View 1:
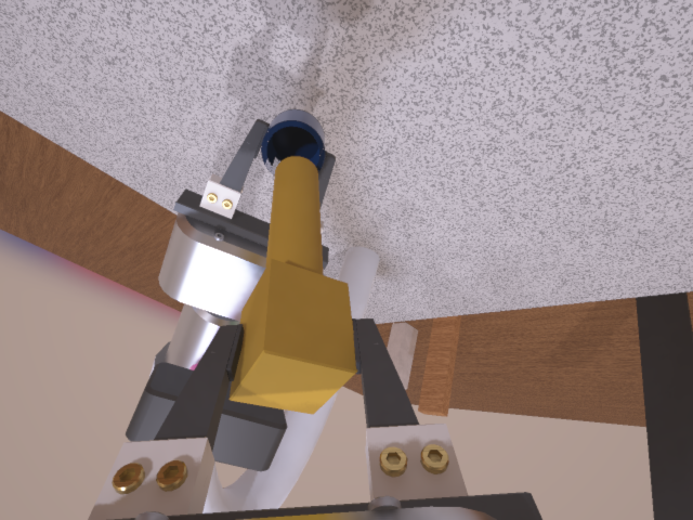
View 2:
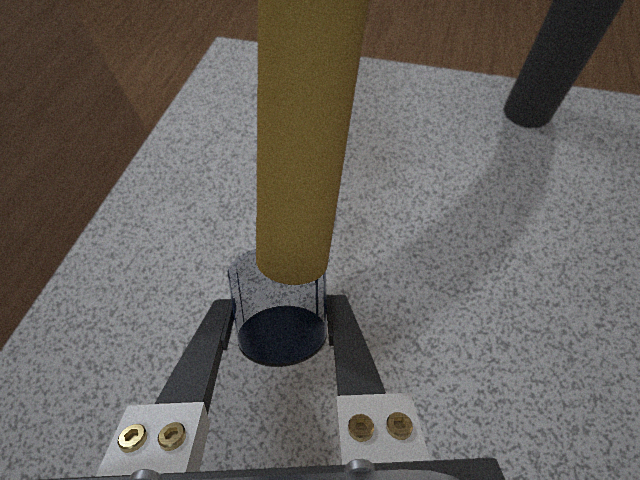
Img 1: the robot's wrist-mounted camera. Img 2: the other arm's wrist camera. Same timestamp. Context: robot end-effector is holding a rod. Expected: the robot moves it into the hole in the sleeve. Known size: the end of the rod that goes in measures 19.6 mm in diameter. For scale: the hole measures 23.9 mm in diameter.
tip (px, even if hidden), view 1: (296, 173)
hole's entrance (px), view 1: (293, 153)
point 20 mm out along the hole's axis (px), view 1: (290, 167)
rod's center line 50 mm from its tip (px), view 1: (295, 246)
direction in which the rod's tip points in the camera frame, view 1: [-0.08, -0.69, 0.72]
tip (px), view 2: (291, 265)
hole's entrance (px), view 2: (277, 265)
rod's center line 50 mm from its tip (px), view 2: (307, 71)
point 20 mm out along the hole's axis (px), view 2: (272, 202)
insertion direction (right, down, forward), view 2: [0.02, 0.90, 0.43]
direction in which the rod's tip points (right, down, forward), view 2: [-0.11, 0.81, 0.58]
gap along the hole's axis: 4 mm
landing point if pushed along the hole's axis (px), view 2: (292, 277)
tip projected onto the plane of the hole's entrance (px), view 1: (297, 170)
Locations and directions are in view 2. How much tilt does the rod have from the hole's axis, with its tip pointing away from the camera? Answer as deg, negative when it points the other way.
11
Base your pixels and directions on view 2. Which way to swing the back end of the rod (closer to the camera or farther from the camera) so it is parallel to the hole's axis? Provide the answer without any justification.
farther
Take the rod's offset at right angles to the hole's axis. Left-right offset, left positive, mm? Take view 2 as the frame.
-4 mm
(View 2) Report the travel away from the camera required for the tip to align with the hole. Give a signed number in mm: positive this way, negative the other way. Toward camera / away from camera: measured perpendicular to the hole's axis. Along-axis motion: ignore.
7
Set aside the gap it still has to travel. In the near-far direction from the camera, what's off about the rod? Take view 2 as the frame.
It's too near the camera.
